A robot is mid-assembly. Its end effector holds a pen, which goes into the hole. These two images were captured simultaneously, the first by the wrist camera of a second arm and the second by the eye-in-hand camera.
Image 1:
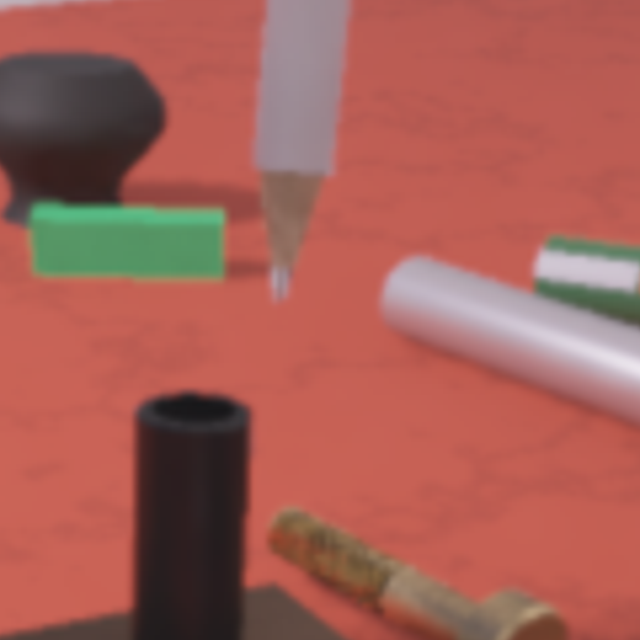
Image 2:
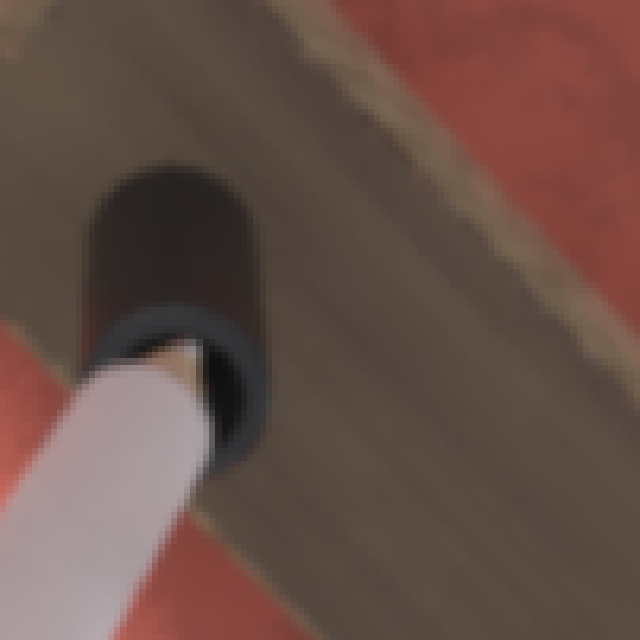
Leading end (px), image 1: (279, 301)
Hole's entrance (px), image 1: (194, 408)
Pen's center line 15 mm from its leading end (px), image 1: (293, 155)
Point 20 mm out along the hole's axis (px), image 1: (200, 228)
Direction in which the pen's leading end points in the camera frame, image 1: [-0.08, 0.97, 0.23]
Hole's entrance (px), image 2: (175, 399)
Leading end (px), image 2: (189, 347)
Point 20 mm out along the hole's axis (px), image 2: (178, 526)
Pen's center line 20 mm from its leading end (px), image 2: (111, 478)
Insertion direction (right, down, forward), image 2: [0.09, -0.38, 0.92]
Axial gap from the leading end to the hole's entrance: 13 mm
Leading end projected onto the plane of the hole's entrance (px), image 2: (186, 272)
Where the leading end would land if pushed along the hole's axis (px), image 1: (272, 420)
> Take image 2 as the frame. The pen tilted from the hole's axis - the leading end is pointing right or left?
Right
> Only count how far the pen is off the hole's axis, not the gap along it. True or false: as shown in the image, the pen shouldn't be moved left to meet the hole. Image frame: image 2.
False
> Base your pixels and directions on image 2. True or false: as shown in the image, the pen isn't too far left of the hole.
True
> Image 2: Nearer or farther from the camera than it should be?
nearer
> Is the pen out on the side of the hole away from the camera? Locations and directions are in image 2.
No
